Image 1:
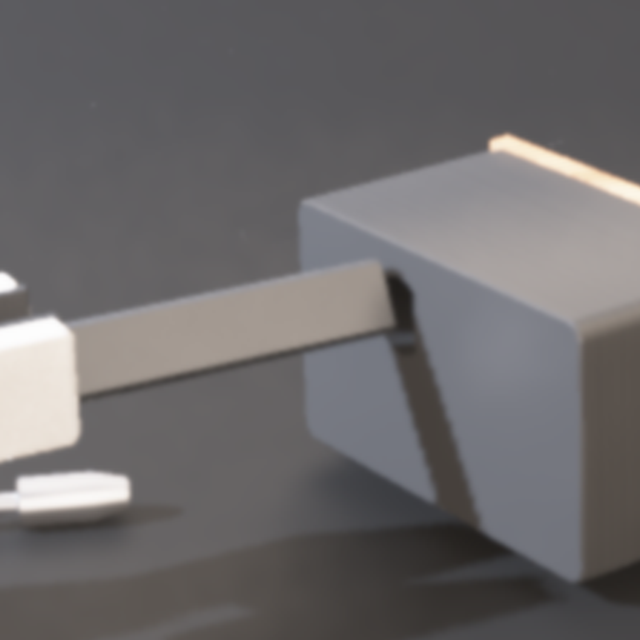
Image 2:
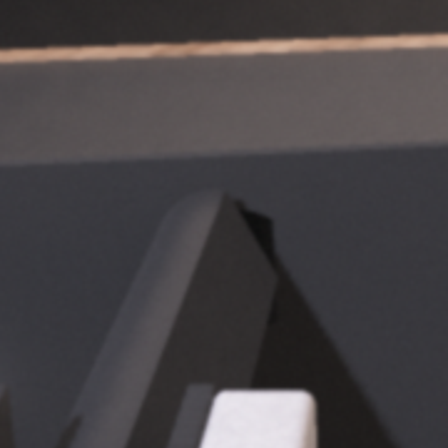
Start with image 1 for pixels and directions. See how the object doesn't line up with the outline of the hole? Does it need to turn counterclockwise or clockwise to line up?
clockwise

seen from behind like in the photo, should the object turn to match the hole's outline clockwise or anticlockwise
clockwise

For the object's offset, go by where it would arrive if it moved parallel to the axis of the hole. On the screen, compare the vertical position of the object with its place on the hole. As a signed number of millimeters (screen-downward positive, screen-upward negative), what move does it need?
+5 mm

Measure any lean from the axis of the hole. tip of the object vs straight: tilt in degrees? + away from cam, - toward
-8°

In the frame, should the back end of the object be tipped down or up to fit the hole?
down

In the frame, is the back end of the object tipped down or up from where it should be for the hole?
up
